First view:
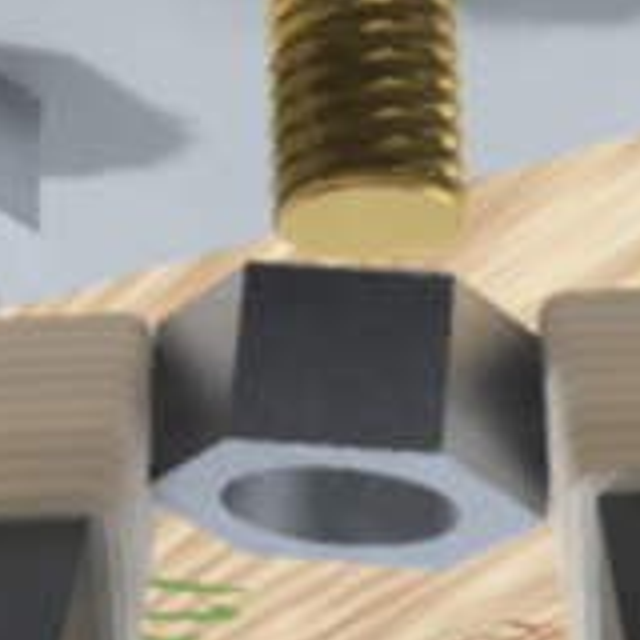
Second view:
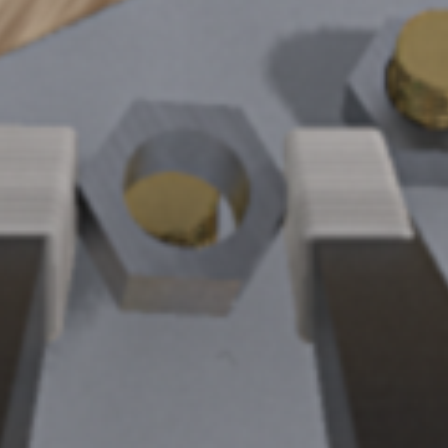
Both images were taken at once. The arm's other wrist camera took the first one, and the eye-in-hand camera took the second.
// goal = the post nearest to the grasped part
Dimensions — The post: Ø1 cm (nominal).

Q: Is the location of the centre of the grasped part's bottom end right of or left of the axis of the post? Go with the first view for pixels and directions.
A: Left
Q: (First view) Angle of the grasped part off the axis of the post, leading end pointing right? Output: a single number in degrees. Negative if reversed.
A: 6.8
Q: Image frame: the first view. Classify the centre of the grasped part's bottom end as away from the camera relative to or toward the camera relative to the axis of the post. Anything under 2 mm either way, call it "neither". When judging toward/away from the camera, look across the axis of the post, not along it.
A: Toward
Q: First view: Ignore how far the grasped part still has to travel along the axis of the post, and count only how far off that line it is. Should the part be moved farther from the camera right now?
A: Yes
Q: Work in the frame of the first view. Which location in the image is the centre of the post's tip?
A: (369, 225)
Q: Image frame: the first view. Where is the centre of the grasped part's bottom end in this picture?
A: (356, 330)
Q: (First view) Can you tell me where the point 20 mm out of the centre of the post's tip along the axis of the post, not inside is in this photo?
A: (385, 619)
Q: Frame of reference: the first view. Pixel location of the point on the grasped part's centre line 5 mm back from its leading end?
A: (346, 433)
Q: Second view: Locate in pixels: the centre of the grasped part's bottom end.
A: (174, 228)
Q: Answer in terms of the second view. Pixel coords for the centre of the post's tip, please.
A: (168, 186)
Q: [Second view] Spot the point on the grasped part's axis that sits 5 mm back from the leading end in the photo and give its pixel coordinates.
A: (181, 204)
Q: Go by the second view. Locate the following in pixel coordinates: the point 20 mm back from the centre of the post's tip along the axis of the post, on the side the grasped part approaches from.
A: (167, 85)
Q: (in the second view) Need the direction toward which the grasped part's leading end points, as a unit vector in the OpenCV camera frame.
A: [-0.13, 0.56, 0.82]
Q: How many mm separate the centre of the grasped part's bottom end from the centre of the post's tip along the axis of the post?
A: 8.8 mm
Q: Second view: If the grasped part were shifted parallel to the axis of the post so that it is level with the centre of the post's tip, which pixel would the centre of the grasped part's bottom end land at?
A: (174, 267)
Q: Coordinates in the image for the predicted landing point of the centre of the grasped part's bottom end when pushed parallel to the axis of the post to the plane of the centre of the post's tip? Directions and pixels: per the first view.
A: (349, 156)
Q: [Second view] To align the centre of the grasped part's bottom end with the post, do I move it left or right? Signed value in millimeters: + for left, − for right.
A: 0.6
